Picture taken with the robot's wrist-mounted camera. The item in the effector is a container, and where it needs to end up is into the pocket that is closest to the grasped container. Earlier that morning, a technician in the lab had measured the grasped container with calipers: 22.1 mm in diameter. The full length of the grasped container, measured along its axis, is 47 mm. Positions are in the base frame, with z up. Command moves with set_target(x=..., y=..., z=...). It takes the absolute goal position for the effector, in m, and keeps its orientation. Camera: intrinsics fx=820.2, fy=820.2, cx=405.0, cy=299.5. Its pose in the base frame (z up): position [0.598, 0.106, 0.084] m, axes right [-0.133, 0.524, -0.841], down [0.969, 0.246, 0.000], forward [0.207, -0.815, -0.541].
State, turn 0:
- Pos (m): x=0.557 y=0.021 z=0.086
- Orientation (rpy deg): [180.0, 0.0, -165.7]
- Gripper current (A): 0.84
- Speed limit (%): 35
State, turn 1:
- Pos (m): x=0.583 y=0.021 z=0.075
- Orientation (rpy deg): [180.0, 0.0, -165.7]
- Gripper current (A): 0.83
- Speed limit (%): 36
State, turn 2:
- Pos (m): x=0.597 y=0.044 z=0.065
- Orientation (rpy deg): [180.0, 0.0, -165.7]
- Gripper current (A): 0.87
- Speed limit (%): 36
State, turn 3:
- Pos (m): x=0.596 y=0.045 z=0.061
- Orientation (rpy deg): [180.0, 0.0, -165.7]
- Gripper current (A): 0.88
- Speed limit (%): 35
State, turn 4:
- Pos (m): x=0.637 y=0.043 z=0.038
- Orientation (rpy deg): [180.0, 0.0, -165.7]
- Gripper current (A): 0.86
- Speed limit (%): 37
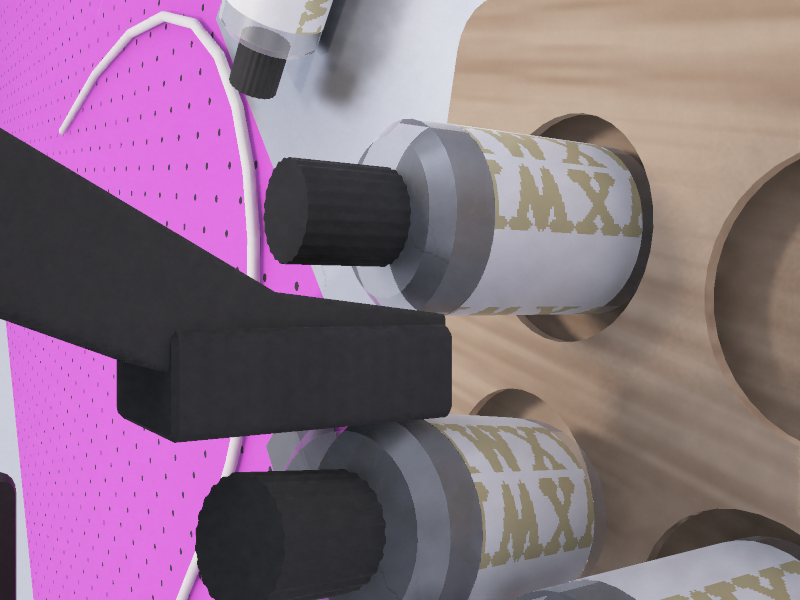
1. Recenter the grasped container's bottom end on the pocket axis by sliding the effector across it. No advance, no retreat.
set_target(x=0.641, y=0.033, z=0.038)

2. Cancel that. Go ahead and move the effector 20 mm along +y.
set_target(x=0.637, y=0.063, z=0.038)

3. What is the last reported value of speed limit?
37%
